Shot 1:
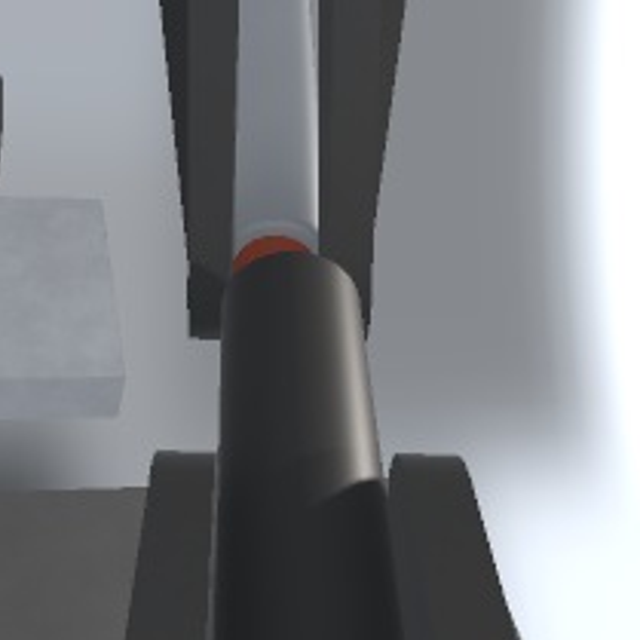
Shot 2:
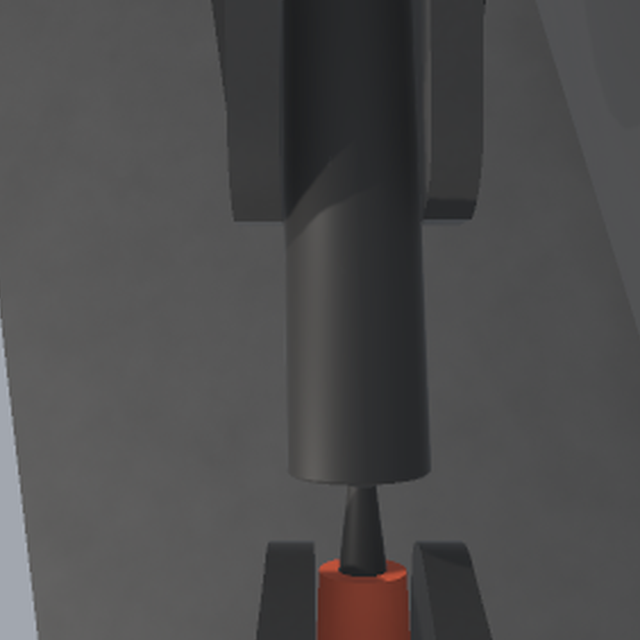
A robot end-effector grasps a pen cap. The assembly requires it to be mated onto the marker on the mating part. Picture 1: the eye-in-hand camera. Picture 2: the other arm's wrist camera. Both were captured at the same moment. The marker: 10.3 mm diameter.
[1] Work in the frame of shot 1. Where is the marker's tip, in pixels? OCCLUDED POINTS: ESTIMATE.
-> (277, 401)

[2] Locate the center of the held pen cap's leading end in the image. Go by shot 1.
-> (290, 306)

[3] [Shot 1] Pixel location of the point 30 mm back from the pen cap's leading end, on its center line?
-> (305, 581)

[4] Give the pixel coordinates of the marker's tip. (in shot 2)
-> (361, 484)

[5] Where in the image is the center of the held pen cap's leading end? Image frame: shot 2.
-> (358, 472)

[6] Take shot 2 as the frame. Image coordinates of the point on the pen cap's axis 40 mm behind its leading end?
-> (348, 53)

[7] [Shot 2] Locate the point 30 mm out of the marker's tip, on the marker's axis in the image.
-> (358, 208)

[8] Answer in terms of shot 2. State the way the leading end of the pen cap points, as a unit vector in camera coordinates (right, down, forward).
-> [0.02, 0.98, -0.18]

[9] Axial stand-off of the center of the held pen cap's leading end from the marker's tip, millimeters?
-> 3.9 mm

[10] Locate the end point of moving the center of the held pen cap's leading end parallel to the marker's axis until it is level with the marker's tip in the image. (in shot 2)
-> (359, 518)

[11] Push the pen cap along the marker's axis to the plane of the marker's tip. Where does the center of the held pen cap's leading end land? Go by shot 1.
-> (289, 280)

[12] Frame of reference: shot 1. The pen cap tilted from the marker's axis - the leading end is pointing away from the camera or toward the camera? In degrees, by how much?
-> Toward, 1°

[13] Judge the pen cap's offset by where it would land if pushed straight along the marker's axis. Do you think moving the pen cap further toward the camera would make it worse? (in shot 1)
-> Yes

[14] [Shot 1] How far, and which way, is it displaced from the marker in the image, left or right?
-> 1.5 mm right

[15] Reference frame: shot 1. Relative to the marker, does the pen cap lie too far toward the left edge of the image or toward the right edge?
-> It lies too far toward the right edge.

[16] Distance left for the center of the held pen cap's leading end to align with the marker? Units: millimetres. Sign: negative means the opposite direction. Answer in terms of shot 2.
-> -0.3
